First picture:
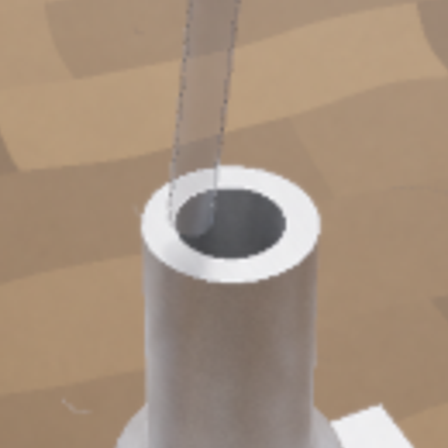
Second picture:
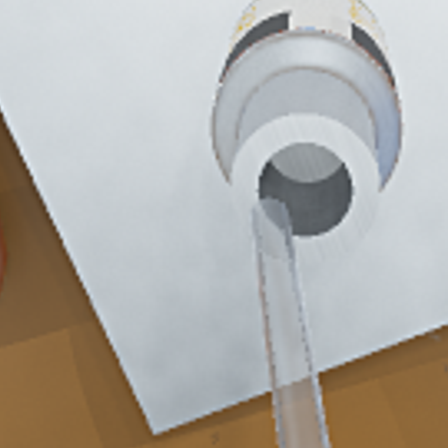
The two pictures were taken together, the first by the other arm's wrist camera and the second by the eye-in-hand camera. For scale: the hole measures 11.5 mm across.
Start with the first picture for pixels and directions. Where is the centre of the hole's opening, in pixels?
(230, 222)

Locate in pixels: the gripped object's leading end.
(189, 218)

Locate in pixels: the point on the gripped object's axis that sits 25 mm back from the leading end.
(210, 36)

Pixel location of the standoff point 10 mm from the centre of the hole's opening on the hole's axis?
(230, 146)

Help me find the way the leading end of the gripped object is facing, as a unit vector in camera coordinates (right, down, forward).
[-0.07, 0.74, 0.67]

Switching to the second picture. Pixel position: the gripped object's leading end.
(269, 217)

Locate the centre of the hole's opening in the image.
(305, 190)

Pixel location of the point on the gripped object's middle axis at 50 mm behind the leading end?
(297, 404)

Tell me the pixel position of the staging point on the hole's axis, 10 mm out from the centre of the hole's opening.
(304, 209)

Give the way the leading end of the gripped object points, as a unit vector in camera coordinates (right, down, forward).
[-0.13, -0.54, 0.83]

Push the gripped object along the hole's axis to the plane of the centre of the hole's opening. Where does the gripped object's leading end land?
(269, 211)

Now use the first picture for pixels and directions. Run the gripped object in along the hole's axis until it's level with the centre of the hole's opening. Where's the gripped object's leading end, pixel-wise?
(190, 241)

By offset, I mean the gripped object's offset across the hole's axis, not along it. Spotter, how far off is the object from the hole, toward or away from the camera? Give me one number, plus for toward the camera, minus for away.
+2.9 mm

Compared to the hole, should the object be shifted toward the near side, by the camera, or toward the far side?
Toward the far side, 2.9 mm.

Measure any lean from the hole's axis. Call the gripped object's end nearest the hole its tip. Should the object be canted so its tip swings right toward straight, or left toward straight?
Right

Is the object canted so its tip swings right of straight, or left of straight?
Left

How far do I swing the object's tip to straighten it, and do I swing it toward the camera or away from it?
7°, toward the camera

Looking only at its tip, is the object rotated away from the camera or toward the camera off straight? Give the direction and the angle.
Away from the camera, 7°

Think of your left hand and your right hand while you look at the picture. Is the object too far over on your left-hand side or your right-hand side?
It's too far over on the left-hand side.

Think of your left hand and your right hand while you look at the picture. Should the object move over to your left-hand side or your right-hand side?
It should move over to the right-hand side.

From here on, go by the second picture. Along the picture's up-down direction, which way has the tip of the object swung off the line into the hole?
Upward

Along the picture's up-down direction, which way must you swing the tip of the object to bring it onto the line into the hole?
Downward
